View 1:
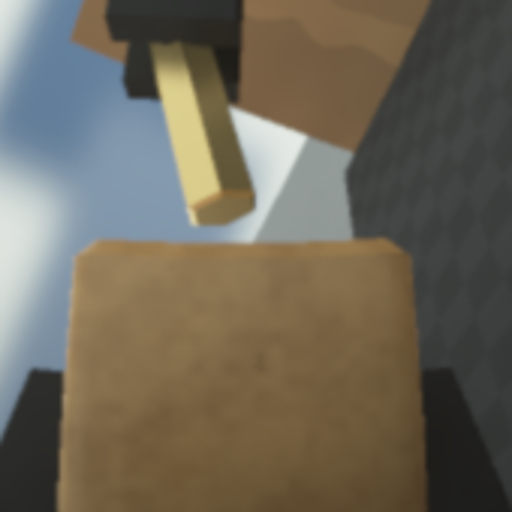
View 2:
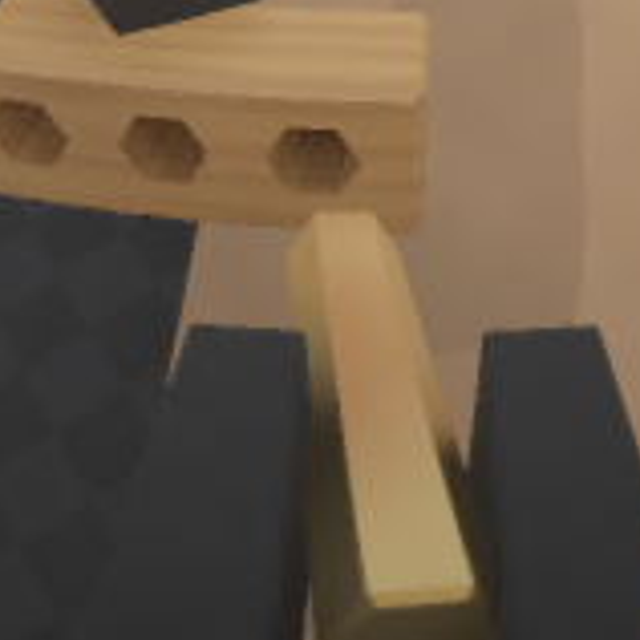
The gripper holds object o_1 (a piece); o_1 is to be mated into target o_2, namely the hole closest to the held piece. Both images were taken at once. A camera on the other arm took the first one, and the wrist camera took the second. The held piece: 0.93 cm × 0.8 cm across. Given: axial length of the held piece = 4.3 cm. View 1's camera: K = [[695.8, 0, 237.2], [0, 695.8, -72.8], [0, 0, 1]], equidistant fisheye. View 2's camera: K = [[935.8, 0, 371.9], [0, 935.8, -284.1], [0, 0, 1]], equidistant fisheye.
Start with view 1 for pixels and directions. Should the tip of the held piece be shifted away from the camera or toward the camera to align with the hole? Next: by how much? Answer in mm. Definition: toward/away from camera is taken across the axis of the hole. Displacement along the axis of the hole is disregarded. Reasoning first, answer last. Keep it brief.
View 1: tip at [224, 211], hole at [233, 323]
View 2: tip at [342, 250], hole at [312, 162]
Let g be the gap along the axis, d the offset away from view 1's camera, and s the offset to the right in view 1
s ≈ -1.1 mm
In view 1 it looks 13.3 mm out along the axis: 0.99 g - 0.12 d = 13.3
In view 2 it looks 3.9 mm across the axis (right is positive): 0.98 d + 0.2 s = 3.9
Solving: g = 13.9 mm, d = 4.2 mm
=> Toward, 4.2 mm

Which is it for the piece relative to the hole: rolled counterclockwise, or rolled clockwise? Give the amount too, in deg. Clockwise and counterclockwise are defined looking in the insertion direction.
Clockwise, 2 deg

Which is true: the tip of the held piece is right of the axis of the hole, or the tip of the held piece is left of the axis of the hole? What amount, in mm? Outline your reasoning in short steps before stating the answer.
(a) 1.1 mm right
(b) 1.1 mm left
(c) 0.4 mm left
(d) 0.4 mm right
Tip at [224, 211], hole at [233, 323]
Gap along the axis ≈ 13.9 mm
Pushed straight in, it lands at [223, 327]
Its miss has a component of 10.4 px left
Scale that way ≈ 9.33 px/mm
Offset = 10.4 / 9.33 = 1.1 mm
=> b

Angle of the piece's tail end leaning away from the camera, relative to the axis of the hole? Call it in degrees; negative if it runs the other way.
11
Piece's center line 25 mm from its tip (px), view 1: [181, 55]
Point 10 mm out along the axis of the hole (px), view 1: [233, 234]
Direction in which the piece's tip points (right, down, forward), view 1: [0.25, 0.62, -0.74]
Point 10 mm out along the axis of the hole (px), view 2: [299, 228]
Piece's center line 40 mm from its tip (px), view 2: [410, 605]
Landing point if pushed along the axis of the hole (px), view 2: [356, 155]

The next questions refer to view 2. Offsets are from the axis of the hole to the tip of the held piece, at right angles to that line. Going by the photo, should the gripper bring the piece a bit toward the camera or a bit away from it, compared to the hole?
A bit away from the camera, 1.8 mm.

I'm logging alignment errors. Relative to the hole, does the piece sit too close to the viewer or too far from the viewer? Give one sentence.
It sits too close to the viewer.
